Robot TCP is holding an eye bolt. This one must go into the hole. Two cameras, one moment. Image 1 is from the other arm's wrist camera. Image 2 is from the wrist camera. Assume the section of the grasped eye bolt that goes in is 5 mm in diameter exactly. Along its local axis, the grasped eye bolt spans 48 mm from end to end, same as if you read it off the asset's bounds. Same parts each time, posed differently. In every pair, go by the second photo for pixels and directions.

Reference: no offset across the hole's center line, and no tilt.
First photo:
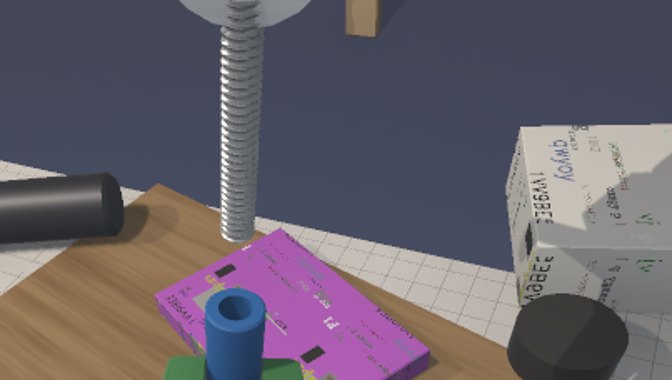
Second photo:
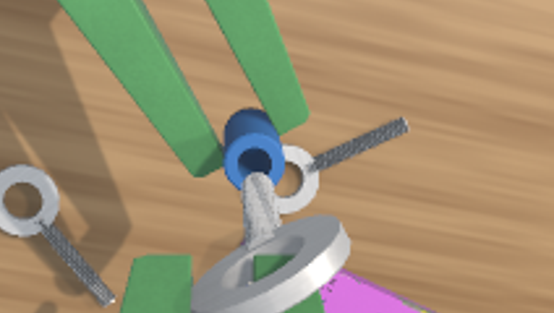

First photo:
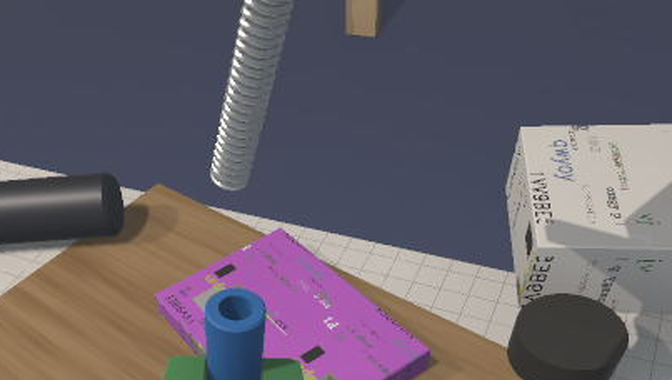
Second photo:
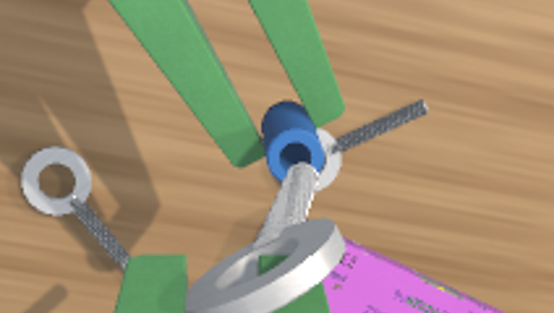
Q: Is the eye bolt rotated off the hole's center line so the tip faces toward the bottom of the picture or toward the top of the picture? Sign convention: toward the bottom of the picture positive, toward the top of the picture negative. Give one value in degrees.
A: -1

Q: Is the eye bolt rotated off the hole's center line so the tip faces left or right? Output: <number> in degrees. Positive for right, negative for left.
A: 11
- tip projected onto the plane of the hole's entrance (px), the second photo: (291, 135)

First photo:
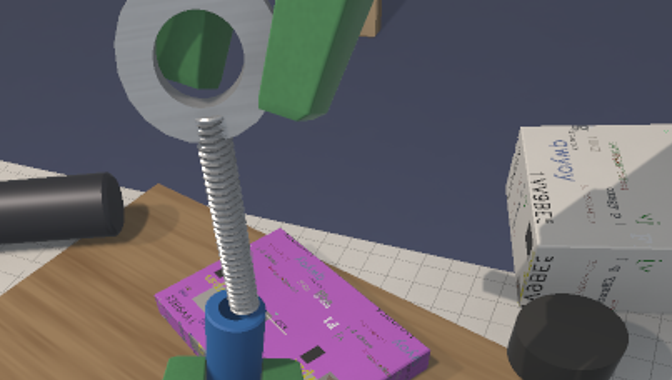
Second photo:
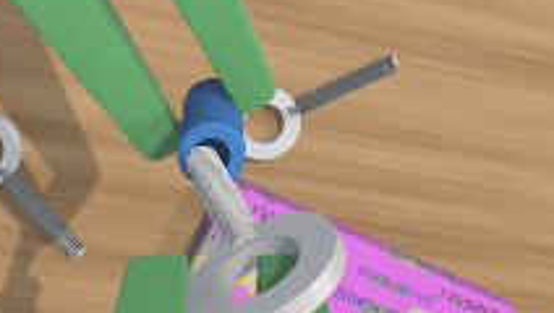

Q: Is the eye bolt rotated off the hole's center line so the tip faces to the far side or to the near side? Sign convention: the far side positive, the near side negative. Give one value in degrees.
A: 0

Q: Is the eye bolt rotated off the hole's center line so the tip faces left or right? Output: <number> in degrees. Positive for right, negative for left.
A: -12
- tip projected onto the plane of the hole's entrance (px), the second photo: (202, 159)
